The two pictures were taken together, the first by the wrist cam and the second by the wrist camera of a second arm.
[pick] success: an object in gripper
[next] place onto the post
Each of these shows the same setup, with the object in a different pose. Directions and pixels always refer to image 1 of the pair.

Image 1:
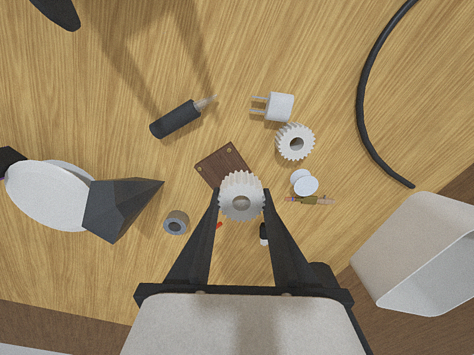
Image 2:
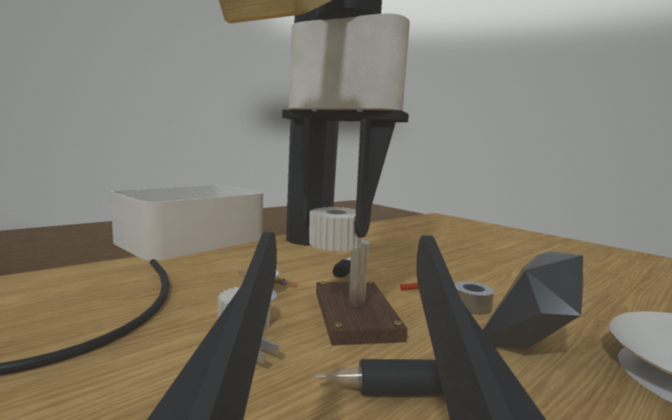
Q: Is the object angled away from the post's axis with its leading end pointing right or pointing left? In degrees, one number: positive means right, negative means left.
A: 0

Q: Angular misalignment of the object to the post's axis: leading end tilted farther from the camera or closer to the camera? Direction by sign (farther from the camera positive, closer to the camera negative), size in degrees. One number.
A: 3
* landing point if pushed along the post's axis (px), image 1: (241, 188)
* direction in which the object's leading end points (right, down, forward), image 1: [0.02, -0.43, 0.90]

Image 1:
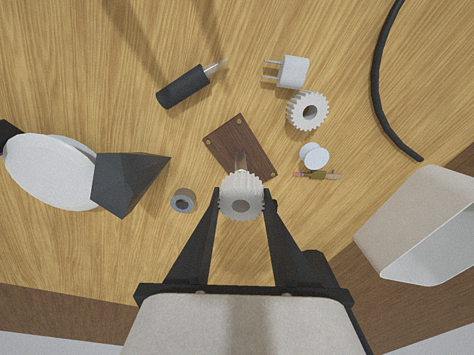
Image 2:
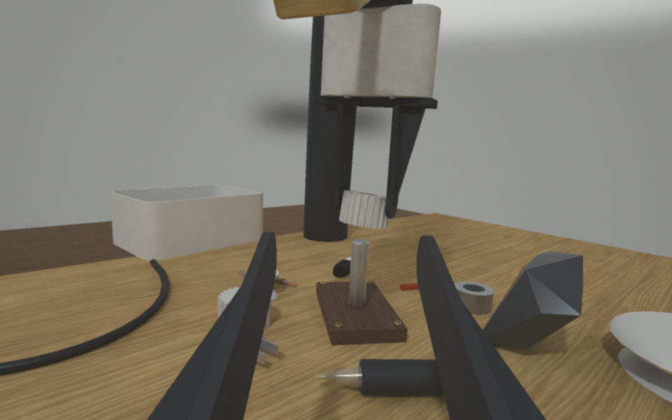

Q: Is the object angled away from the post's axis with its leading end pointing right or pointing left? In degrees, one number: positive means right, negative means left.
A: 4

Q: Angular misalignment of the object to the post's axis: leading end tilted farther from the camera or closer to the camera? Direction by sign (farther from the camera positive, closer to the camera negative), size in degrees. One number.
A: -5
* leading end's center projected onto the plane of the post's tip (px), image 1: (241, 180)
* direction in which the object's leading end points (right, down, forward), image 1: [0.07, -0.59, 0.81]

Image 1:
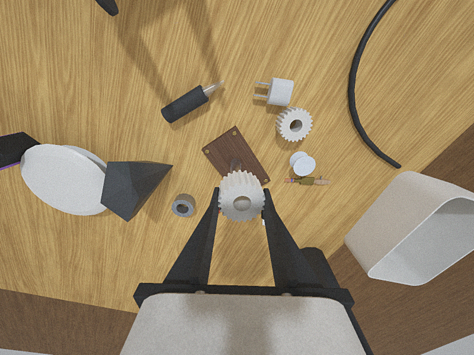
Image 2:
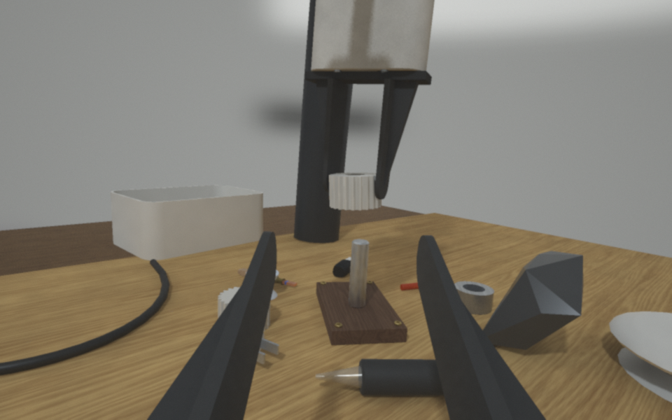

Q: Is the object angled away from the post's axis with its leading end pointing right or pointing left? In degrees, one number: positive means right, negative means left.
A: -3

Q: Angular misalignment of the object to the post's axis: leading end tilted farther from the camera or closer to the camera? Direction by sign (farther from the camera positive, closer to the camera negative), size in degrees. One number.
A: 2
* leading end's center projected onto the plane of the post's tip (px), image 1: (238, 174)
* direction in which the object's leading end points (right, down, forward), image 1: [-0.07, -0.45, 0.89]

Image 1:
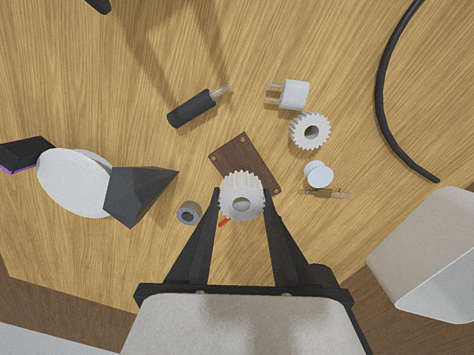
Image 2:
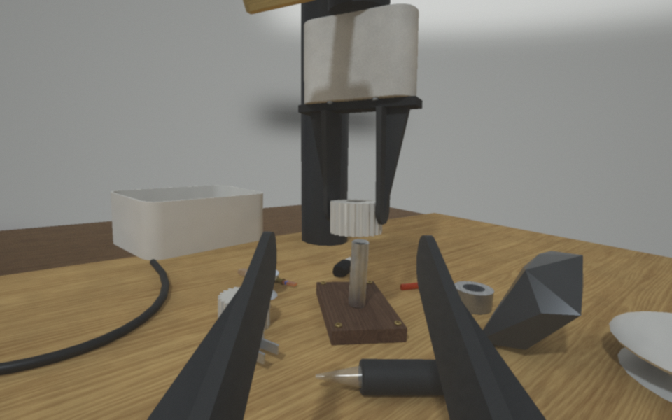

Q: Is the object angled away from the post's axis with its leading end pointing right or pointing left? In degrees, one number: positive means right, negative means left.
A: -4

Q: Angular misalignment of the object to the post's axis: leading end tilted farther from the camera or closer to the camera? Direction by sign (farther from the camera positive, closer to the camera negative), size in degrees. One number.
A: -2
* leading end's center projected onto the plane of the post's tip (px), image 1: (241, 183)
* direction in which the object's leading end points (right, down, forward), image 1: [0.02, -0.49, 0.87]

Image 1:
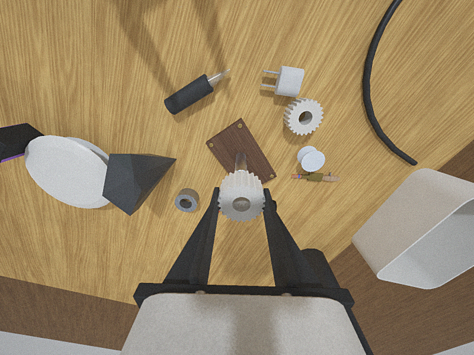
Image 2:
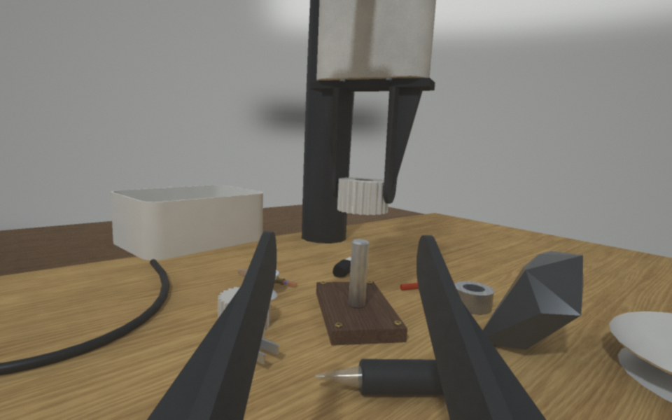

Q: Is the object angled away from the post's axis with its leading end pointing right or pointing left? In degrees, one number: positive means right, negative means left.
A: 0

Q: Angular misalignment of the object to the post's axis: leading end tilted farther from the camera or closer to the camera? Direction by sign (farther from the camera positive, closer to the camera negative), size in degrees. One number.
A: 0
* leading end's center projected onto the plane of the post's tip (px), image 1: (241, 175)
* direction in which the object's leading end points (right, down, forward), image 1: [0.02, -0.49, 0.87]

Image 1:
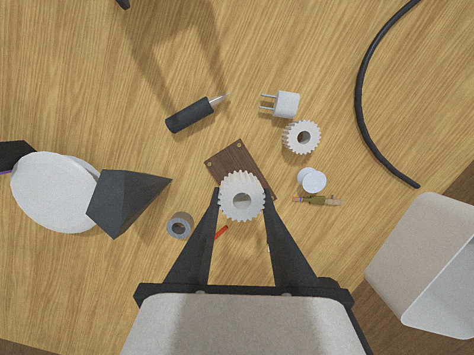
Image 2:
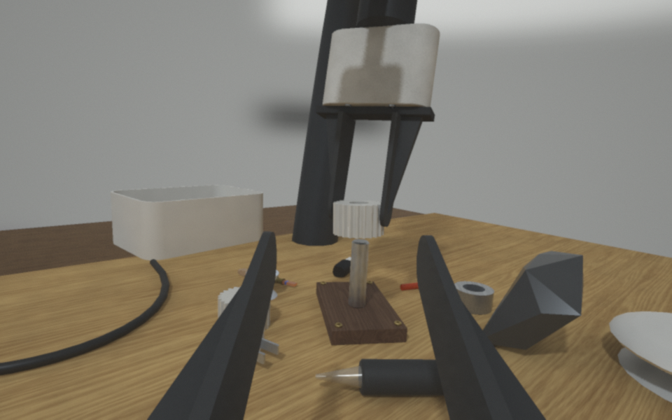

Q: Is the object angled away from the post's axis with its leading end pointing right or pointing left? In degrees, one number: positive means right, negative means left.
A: -3

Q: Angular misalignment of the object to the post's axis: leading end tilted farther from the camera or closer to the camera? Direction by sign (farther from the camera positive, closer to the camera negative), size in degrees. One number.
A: -1
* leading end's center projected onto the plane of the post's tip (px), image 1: (240, 187)
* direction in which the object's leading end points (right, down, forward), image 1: [-0.04, -0.31, 0.95]
